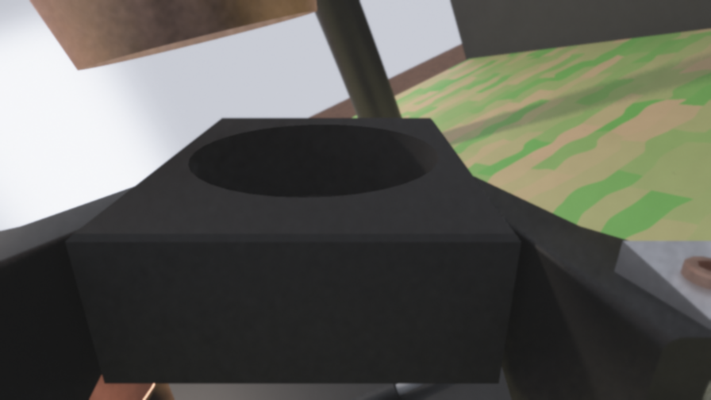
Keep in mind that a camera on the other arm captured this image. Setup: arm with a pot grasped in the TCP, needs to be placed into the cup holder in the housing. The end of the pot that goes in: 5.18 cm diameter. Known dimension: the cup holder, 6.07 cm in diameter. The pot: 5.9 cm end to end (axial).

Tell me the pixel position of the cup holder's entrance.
(316, 151)

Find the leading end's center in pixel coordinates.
(204, 39)

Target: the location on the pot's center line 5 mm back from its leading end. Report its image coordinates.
(195, 15)

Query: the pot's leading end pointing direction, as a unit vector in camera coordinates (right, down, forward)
[0.23, 0.90, 0.37]

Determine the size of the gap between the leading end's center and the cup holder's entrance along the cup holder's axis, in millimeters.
27 mm

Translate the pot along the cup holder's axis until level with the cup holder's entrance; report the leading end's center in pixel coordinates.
(218, 155)

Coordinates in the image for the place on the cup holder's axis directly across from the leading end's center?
(312, 38)

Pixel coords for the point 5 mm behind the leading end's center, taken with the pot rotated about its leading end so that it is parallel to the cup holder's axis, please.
(201, 15)

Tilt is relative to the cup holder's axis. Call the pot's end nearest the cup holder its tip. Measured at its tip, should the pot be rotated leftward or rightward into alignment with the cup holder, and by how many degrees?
Leftward, 13°

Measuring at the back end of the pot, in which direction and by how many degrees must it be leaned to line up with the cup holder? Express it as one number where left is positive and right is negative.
-13°

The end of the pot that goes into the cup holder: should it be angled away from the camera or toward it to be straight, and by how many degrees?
Away from the camera, 3°

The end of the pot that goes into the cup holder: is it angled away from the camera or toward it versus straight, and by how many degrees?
Toward the camera, 3°

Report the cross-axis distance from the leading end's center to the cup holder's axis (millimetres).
24 mm
